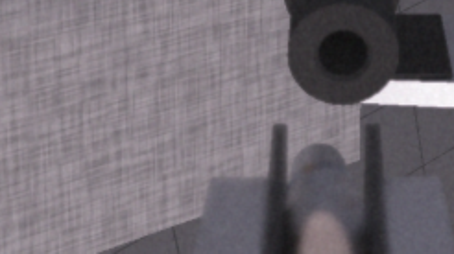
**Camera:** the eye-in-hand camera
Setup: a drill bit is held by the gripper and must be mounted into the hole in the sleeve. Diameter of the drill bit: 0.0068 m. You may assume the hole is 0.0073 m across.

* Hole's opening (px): (343, 55)
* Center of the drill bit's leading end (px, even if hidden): (319, 172)
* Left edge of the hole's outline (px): (318, 55)
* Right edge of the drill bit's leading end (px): (341, 172)
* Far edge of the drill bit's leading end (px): (319, 196)
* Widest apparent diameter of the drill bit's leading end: 48 px
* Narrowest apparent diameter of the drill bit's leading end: 44 px
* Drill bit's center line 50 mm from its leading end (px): (323, 219)
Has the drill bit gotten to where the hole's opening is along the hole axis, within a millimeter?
No
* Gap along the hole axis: 25.1 mm
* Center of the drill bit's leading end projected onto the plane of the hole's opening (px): (320, 65)
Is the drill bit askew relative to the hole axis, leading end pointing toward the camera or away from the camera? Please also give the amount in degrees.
Away, 31 degrees
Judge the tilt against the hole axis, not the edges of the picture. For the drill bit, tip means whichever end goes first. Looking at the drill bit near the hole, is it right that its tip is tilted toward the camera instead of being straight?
No
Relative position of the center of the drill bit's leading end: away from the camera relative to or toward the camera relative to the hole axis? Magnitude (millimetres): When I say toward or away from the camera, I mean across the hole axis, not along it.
Away, 1.7 mm
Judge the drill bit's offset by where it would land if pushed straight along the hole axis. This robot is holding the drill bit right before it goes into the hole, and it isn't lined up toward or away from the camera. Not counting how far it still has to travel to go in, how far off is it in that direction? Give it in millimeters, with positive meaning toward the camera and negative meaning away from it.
-1.7 mm
